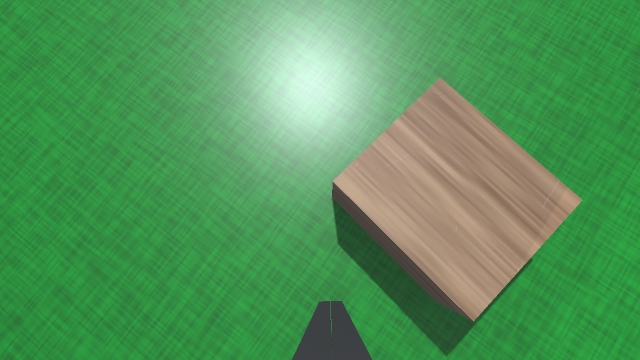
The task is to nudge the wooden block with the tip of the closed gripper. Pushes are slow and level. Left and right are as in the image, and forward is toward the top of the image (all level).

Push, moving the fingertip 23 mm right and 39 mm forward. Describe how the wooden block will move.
It slides, and turns clockwise by about 10° (seen from above).
